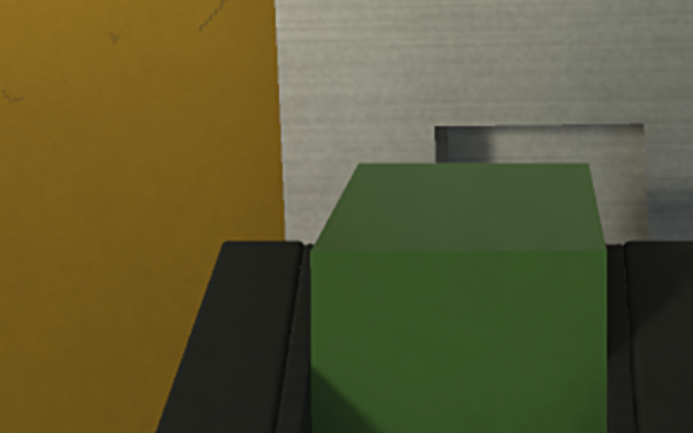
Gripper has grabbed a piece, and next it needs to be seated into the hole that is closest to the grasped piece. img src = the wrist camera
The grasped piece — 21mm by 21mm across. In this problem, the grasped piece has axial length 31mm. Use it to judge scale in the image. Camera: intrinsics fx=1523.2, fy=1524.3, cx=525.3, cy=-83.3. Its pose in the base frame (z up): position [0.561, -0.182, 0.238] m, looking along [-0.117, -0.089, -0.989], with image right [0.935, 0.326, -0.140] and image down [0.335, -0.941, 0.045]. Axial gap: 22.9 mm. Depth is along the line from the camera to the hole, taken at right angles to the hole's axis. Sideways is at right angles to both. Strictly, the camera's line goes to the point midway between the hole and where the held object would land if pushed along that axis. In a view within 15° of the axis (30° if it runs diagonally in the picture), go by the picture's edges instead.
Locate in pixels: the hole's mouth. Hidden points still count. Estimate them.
x=542, y=229
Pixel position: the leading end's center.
x=473, y=276
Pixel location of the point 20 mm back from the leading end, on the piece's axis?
x=465, y=346
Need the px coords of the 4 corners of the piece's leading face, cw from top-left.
x=358, y=162, x=588, y=162, x=588, y=389, x=359, y=389
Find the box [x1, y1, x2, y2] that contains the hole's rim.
[434, 123, 651, 334]
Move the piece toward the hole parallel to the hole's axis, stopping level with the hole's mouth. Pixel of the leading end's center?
x=511, y=216
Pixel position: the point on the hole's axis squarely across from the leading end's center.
x=509, y=291
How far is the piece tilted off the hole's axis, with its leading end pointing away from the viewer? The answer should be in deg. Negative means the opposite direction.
4
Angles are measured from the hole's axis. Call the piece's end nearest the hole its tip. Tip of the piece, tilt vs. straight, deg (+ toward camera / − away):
-4°
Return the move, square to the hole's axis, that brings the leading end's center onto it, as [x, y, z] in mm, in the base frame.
[3.6, -0.1, 0.0]
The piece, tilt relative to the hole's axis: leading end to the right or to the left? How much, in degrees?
7° left
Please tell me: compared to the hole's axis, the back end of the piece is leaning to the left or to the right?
right
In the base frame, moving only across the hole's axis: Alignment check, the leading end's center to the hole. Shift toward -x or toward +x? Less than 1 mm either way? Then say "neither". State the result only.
+x
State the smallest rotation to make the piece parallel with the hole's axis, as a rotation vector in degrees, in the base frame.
[3, -8, 0]
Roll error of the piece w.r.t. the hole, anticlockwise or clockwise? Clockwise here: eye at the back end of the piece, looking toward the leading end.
clockwise
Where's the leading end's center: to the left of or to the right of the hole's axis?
left
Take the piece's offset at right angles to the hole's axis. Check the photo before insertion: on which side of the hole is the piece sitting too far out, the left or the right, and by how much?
The left, 4 mm
